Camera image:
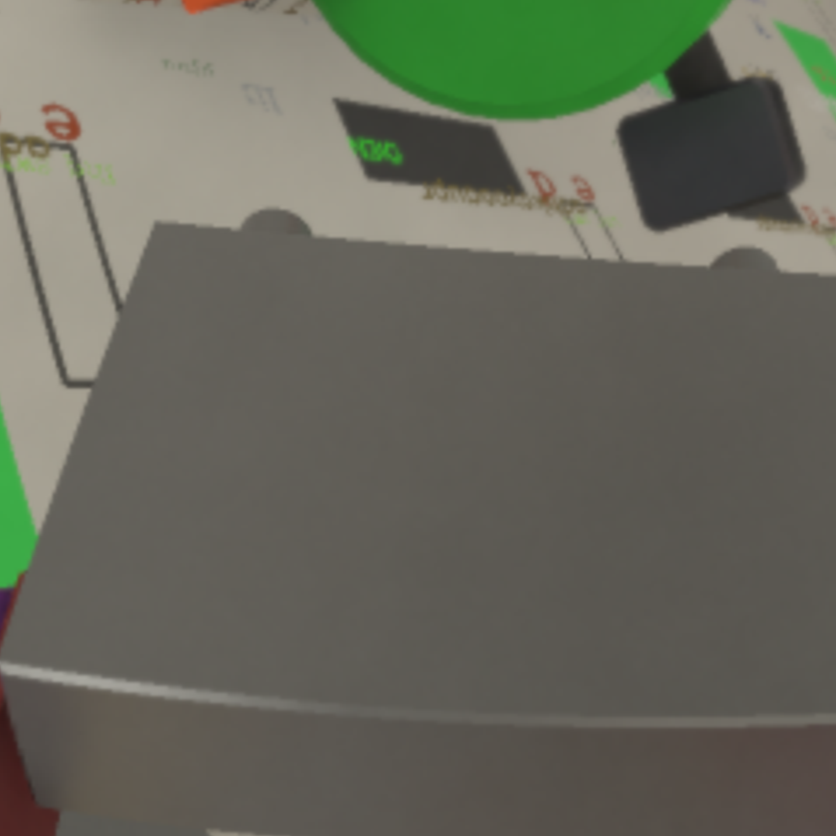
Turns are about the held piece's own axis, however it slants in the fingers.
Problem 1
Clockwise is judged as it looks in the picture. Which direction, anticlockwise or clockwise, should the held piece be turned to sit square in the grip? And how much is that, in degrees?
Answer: 9° anticlockwise
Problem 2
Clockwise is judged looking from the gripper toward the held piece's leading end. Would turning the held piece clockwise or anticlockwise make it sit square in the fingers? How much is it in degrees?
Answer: 9° anticlockwise
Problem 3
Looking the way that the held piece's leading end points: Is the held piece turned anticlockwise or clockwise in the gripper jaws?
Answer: Clockwise
